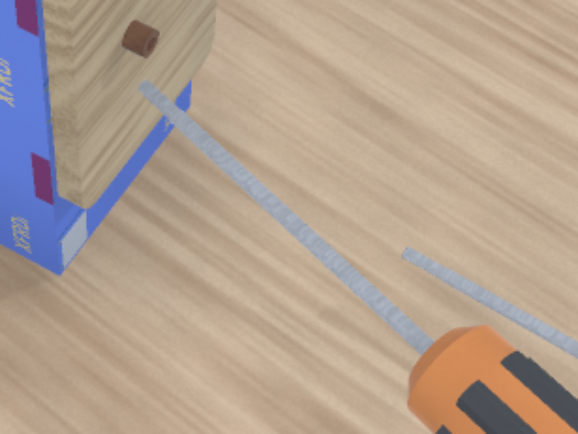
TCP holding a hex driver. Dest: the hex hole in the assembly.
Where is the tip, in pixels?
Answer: (143, 85)
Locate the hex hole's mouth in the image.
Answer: (151, 43)
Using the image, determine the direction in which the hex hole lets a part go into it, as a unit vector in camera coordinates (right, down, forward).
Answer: [-0.85, -0.45, 0.29]
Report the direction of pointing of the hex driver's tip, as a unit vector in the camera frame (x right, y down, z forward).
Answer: [-0.61, -0.63, 0.49]
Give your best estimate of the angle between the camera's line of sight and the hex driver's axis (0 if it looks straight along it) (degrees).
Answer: 56.5°
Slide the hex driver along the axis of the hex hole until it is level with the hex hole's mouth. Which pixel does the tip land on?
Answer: (132, 80)
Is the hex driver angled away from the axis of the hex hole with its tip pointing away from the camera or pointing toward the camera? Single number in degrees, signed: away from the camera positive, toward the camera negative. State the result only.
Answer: 15.4
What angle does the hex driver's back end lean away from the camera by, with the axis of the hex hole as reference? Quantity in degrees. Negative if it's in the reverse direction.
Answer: -15.4
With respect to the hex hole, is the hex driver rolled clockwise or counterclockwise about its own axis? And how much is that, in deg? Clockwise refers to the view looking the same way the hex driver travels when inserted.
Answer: Hard to tell from this view: probably between 29.0° clockwise and 24.0° counterclockwise. A closer look or another angle would help.
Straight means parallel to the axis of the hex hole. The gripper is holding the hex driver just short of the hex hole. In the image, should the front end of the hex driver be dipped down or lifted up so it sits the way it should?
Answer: down
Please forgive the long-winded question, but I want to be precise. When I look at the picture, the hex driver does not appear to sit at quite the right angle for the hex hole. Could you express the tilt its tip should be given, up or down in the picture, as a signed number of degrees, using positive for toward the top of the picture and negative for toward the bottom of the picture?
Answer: -13.8°
